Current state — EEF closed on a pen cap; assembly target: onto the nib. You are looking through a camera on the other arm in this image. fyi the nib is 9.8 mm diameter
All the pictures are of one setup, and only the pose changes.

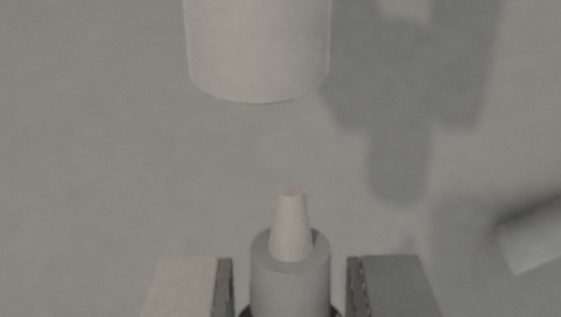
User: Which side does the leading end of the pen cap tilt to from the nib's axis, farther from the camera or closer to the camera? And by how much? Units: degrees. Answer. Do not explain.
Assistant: farther, 2°
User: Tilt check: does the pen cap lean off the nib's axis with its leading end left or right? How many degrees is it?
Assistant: 0°
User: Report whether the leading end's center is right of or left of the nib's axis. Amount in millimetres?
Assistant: left, 3.0 mm
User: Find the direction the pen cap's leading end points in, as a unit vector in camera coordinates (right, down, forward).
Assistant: [0.01, 0.74, 0.68]
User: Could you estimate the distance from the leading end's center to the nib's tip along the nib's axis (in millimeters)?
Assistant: 10.9 mm

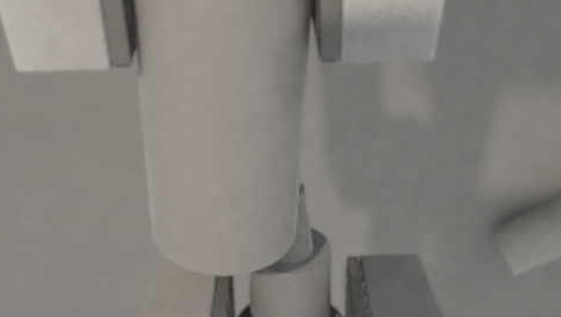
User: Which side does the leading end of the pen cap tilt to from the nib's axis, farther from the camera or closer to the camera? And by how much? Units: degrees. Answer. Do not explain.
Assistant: farther, 2°
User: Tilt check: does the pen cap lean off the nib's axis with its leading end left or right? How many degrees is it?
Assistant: left, 3°
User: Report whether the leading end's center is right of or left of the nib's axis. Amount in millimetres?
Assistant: left, 6.6 mm
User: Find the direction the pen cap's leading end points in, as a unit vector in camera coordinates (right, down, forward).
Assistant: [-0.04, 0.74, 0.67]
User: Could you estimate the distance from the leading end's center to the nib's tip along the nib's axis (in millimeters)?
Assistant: 0.5 mm

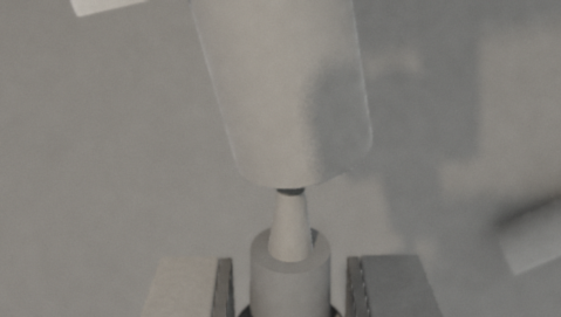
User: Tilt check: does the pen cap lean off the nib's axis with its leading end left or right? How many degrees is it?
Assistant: right, 12°
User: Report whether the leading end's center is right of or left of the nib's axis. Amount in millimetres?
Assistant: right, 1.3 mm
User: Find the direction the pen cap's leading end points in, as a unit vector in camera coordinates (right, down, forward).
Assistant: [0.21, 0.74, 0.63]
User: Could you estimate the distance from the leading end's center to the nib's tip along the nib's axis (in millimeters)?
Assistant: 4.9 mm

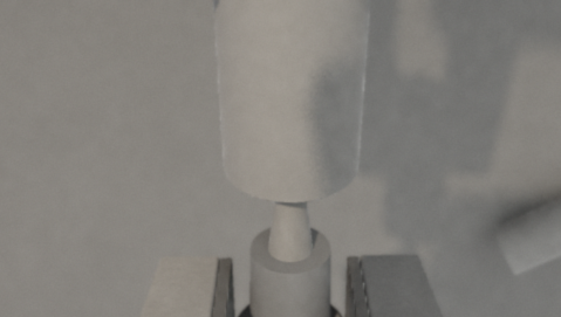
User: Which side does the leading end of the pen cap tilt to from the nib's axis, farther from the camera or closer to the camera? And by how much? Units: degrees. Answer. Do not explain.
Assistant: 0°
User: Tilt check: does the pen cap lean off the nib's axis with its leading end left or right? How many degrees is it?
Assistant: 0°
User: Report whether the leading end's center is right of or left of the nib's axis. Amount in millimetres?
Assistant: 0.0 mm
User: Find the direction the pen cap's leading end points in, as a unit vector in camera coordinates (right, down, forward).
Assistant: [0.01, 0.76, 0.65]
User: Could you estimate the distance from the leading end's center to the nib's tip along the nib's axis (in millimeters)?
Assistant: 2.6 mm

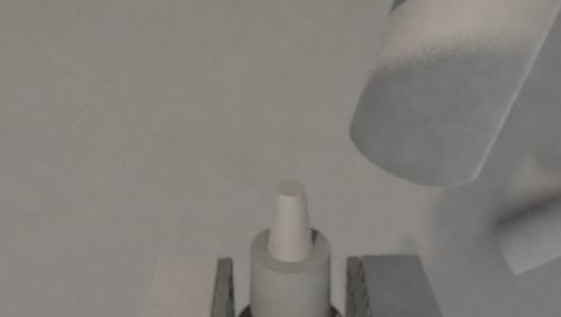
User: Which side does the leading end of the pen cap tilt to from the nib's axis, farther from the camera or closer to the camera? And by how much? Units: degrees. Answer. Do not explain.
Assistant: closer, 3°
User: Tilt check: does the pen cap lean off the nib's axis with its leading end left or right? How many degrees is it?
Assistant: left, 15°
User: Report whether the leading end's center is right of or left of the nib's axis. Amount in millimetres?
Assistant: right, 12.0 mm
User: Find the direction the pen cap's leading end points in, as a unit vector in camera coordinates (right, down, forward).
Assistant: [-0.25, 0.75, 0.61]
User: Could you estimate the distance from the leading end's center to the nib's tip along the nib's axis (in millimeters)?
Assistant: 4.2 mm

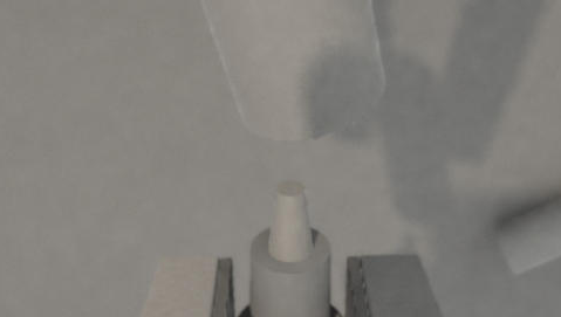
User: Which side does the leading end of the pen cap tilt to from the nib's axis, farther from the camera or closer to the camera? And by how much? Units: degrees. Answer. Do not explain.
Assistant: farther, 6°
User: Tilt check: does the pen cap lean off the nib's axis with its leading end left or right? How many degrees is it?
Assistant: right, 14°
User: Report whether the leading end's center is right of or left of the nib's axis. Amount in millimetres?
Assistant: right, 2.0 mm
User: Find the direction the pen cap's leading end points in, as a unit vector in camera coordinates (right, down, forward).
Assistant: [0.25, 0.67, 0.70]
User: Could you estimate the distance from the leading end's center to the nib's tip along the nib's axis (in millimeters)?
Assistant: 10.9 mm

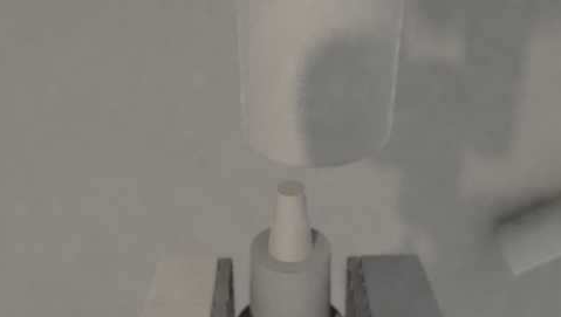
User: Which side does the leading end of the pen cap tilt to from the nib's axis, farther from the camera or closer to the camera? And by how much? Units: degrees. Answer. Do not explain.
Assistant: 0°
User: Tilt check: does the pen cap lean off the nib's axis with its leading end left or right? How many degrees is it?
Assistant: 0°
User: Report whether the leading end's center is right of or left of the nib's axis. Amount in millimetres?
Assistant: right, 2.4 mm
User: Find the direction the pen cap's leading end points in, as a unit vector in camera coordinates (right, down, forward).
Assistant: [0.01, 0.76, 0.65]
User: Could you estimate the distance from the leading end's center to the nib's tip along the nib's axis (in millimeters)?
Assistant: 8.6 mm

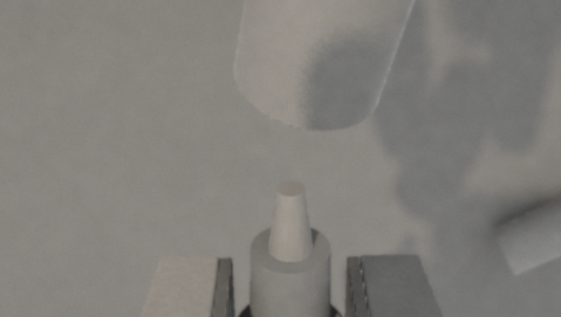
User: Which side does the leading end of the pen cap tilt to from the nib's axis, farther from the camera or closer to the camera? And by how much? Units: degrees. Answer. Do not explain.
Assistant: farther, 11°
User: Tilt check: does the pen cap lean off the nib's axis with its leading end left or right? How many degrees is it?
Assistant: left, 11°
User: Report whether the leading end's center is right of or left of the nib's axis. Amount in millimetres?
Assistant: right, 1.4 mm
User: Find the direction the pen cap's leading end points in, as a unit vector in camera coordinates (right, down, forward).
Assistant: [-0.17, 0.60, 0.78]
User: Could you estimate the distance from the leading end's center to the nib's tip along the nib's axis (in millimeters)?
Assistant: 12.2 mm
